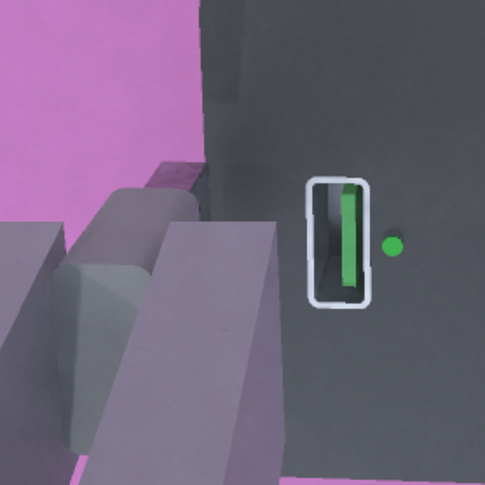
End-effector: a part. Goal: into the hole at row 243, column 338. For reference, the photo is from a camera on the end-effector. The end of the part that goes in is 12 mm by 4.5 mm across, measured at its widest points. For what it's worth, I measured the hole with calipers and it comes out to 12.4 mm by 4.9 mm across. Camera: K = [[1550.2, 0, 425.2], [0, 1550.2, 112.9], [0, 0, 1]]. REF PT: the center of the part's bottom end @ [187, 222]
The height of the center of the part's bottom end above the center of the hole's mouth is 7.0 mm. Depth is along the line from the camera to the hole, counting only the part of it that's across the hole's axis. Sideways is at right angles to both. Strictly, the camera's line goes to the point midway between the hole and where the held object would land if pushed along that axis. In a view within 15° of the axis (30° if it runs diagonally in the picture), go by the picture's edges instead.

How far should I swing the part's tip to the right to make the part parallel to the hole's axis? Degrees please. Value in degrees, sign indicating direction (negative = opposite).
0
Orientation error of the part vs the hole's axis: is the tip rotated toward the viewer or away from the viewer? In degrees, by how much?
0°
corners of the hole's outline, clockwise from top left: [312, 182], [363, 183], [364, 303], [314, 302]
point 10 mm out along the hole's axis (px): [326, 284]
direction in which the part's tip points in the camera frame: [0.06, -0.29, 0.96]
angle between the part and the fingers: 6°
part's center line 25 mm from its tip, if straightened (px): [120, 338]
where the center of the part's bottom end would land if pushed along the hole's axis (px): [202, 196]
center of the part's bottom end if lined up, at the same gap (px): [330, 271]
